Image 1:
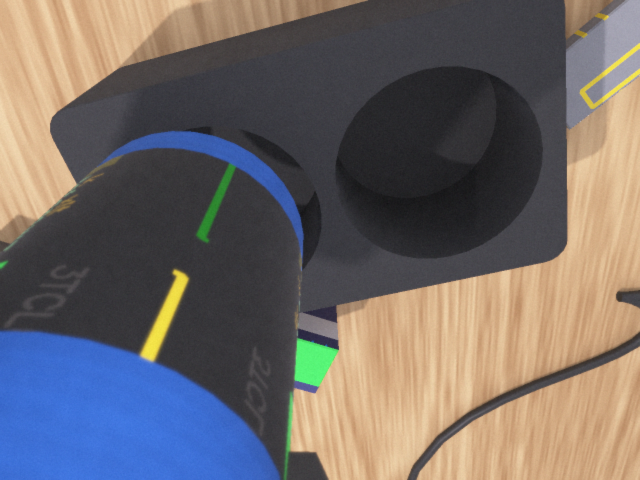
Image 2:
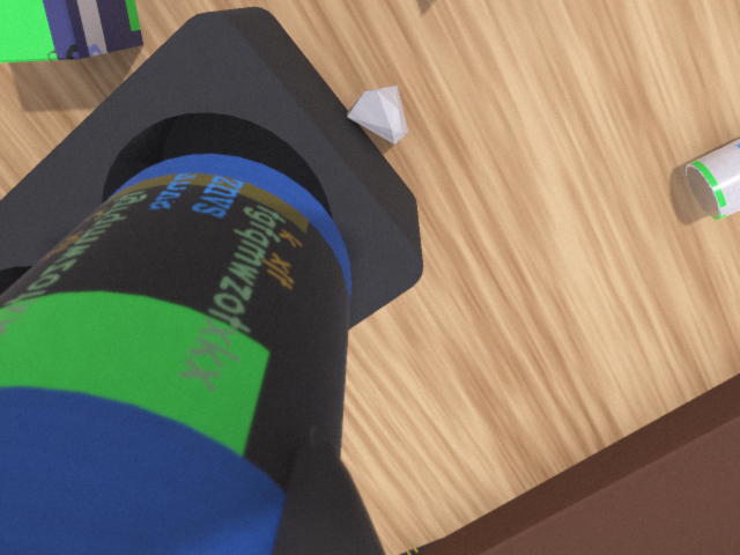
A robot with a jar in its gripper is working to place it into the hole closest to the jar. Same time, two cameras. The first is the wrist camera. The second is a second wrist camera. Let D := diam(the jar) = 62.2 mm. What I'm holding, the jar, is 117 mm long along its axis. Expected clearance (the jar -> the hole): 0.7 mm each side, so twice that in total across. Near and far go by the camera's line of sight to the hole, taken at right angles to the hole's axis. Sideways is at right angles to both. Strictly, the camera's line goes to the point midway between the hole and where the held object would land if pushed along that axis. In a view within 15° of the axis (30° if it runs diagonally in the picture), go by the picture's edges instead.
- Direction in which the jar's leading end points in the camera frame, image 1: [0.00, -0.46, 0.89]
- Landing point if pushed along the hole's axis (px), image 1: (206, 204)
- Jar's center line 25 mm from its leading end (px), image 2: (199, 330)
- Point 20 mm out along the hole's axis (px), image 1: (213, 254)
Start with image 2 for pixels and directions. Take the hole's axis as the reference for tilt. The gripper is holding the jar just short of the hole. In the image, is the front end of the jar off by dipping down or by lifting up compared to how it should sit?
up
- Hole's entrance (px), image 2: (217, 230)
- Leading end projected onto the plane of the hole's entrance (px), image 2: (243, 243)
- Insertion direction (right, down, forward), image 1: [-0.01, -0.51, 0.86]
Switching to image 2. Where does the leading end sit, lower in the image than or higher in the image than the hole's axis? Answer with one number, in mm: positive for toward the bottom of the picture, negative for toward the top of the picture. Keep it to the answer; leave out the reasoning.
3.8
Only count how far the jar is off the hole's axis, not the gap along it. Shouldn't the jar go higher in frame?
Yes
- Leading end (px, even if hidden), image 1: (194, 236)
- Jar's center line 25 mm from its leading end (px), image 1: (172, 283)
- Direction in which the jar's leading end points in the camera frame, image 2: [0.00, -0.46, 0.89]
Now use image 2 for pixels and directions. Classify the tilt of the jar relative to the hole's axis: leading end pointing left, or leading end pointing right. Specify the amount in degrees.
2 degrees left
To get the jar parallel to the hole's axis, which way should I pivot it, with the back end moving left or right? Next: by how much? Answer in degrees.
2 degrees left
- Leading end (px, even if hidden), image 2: (225, 274)
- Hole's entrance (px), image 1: (223, 221)
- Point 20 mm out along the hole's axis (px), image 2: (196, 260)
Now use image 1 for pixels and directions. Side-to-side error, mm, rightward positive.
-6.7 mm
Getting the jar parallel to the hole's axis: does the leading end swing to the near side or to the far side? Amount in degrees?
2 degrees to the near side
